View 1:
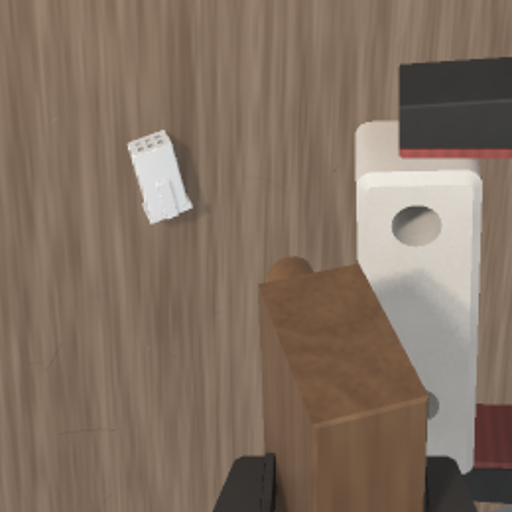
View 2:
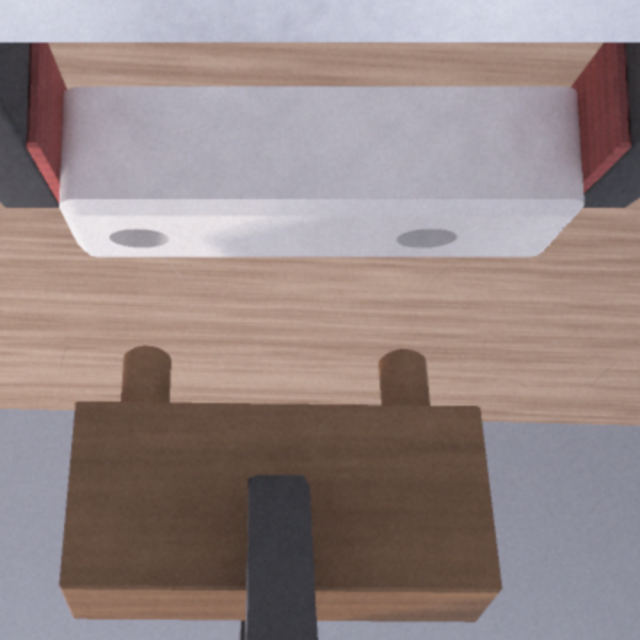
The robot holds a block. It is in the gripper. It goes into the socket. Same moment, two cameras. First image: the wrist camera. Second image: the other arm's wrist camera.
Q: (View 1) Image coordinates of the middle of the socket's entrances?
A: [416, 320]
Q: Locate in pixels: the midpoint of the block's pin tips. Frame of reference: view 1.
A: [290, 372]
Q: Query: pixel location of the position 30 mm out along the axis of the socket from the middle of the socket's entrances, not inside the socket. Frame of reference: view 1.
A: [429, 472]
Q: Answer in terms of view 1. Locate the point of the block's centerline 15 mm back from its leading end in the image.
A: [319, 446]
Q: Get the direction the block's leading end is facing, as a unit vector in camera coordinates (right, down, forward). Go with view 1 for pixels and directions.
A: [-0.31, -0.40, 0.86]
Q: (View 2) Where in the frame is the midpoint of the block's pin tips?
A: [275, 357]
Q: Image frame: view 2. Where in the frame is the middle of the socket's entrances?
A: [282, 238]
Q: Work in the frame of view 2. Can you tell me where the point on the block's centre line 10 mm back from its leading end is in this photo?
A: [276, 419]
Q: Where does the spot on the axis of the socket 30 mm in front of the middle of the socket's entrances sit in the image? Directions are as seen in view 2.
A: [284, 472]
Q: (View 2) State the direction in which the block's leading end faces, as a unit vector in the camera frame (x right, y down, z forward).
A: [0.00, -0.88, 0.48]
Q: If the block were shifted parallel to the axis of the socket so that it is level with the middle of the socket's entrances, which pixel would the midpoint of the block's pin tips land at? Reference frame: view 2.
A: [274, 281]
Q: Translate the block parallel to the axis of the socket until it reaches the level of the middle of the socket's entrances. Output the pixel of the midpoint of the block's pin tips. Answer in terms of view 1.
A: [293, 320]
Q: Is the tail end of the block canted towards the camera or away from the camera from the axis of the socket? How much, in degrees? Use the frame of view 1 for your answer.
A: 0°
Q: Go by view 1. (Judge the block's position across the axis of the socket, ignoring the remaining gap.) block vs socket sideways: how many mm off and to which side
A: 19.6 mm, left
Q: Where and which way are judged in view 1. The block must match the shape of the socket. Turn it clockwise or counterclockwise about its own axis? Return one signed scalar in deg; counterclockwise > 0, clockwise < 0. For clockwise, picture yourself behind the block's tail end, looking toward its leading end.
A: +1
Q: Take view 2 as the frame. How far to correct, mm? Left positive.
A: -1.2 mm
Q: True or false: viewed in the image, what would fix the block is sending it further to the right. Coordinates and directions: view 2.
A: True
